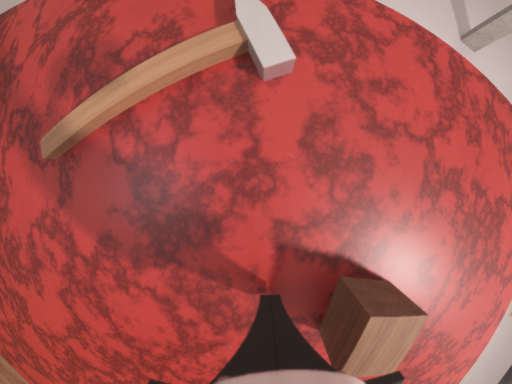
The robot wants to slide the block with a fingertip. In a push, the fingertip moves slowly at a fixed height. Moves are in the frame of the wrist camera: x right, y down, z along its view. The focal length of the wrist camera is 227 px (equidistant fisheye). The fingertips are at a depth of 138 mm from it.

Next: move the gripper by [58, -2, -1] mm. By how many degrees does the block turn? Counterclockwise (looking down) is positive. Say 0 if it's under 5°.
-29
